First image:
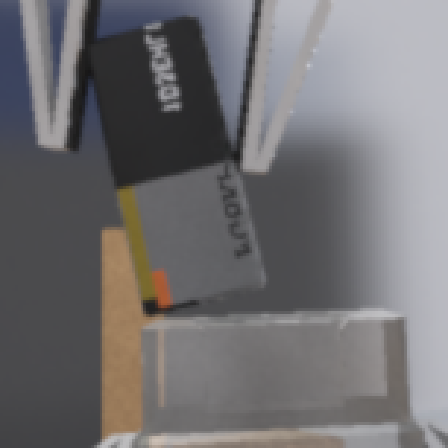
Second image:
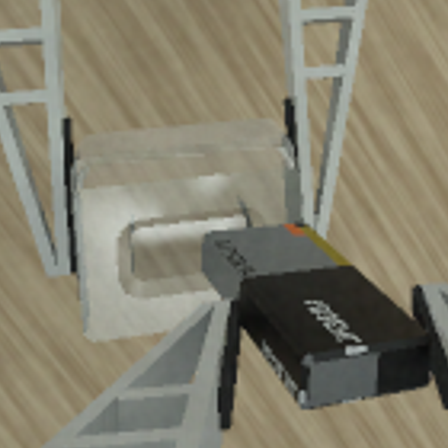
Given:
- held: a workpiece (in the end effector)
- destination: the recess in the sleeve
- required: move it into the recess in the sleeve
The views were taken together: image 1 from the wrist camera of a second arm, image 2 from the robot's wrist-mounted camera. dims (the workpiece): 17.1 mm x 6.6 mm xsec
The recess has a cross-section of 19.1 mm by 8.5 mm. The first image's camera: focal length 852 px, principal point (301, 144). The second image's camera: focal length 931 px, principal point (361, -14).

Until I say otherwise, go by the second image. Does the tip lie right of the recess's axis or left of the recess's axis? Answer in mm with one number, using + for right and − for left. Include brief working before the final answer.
Tip at (254, 245), recess at (194, 252)
Gap along the axis ≈ 2.6 mm
Pushed straight in, it lands at (252, 240)
Its miss has a component of 60.0 px right
Scale that way ≈ 6.56 px/mm
Offset = 60.0 / 6.56 = 9.1 mm
So: +9.1

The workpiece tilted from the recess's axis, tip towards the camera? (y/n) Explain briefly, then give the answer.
Tip at (254, 245)
30 mm back along its center line: (333, 332)
If it were straight, that would be at (284, 330)
The difference has a component of 19.7 px away from the camera
At about 7.61 px/mm, that's 19.7 / 7.61 = 2.6 mm
Its tail end leans asin(2.6 / 30) = 5° that way, so its tip points towards the camera
So: Yes

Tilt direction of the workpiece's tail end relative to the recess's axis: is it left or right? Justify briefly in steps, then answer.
Tip at (254, 245)
30 mm back along its center line: (333, 332)
If it were straight, that would be at (284, 330)
The difference has a component of 47.5 px right
At about 8.13 px/mm, that's 47.5 / 8.13 = 5.8 mm
Its tail end leans asin(5.8 / 30) = 11° that way, so its tip points left
So: Right

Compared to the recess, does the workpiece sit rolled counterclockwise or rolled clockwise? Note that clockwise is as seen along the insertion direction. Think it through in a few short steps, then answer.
Across its tip, its midline runs from (205, 250) to (301, 241)
Matched to the recess, that would run from (205, 256) to (301, 235)
So it's rolled about 6° clockwise
So: Clockwise

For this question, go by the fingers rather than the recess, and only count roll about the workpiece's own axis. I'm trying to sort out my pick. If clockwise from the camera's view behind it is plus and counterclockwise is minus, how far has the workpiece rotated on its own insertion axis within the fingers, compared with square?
7°
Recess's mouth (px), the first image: (272, 318)
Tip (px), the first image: (206, 302)
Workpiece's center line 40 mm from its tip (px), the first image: (145, 39)
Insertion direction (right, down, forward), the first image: [0.04, 0.99, -0.15]
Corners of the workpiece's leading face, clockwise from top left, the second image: (206, 234), (302, 225), (300, 256), (204, 267)
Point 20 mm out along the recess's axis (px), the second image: (202, 305)
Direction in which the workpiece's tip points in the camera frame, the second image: [-0.43, -0.11, 0.90]
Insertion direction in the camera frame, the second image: [-0.23, -0.08, 0.97]
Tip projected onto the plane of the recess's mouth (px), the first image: (207, 321)

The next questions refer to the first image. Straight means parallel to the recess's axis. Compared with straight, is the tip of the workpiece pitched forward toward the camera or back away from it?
The tip is pitched forward toward the camera.

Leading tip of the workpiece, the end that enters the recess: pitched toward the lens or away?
Toward the lens
